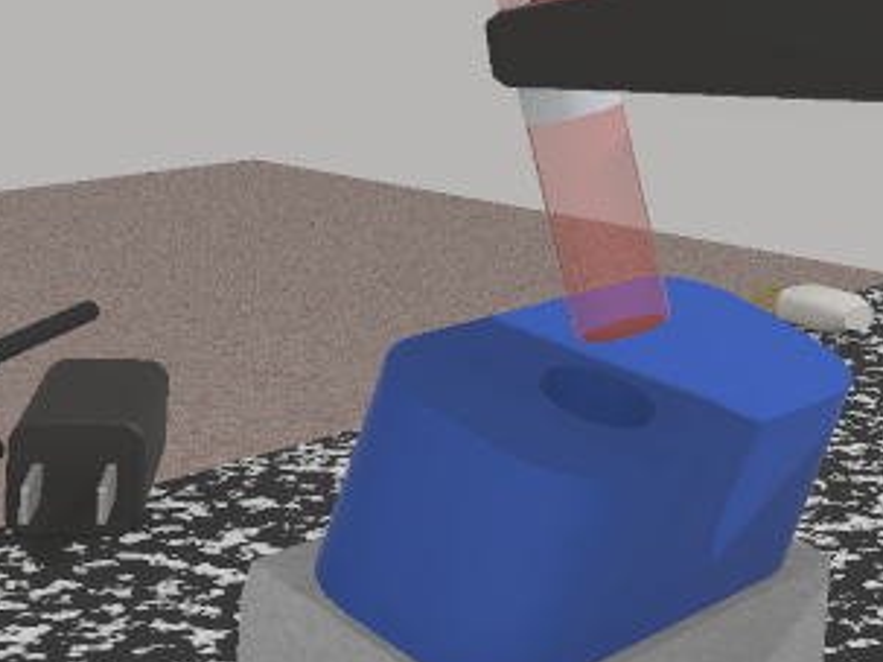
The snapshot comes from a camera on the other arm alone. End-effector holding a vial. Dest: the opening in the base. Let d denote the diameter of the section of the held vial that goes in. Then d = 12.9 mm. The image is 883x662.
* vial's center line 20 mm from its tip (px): x=590, y=184
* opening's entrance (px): x=598, y=396

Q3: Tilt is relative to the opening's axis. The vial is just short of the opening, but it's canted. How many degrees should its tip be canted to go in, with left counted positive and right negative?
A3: +32°

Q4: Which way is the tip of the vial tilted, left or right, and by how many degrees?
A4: Right, 32 degrees

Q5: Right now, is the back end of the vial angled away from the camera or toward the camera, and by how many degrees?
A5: Away from the camera, 8 degrees

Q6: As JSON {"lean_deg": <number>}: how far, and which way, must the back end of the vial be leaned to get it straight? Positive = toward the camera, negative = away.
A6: {"lean_deg": 8}

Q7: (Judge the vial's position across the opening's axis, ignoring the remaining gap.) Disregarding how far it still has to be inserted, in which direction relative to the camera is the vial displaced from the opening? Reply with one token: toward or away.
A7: away
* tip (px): x=624, y=328
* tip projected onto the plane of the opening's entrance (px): x=601, y=392
